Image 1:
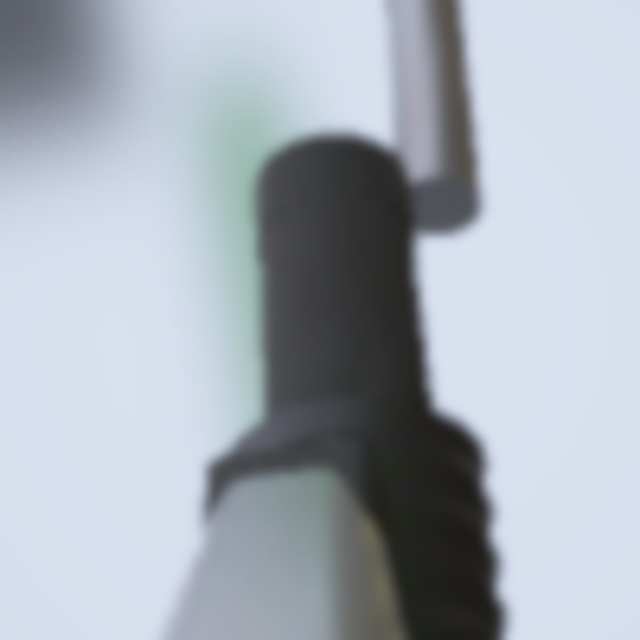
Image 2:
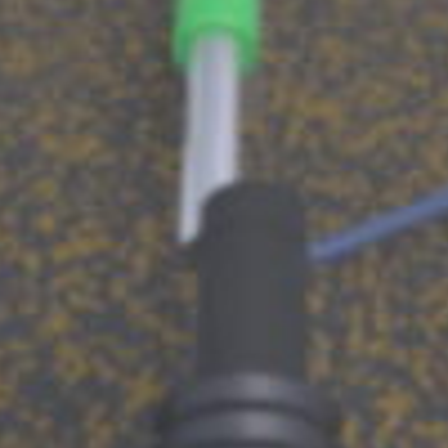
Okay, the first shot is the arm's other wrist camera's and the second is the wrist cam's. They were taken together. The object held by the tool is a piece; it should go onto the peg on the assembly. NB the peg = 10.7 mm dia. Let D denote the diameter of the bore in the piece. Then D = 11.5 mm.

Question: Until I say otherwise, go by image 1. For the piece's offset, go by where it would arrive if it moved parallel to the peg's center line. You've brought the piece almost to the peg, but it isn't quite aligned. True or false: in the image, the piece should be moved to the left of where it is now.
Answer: False
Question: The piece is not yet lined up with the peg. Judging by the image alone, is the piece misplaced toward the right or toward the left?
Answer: Toward the left
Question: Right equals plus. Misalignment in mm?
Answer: -12 mm
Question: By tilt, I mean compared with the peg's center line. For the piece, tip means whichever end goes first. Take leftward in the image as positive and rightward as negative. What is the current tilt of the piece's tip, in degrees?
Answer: 3°
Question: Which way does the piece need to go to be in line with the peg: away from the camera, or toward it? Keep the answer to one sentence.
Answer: It needs to go away from the camera.
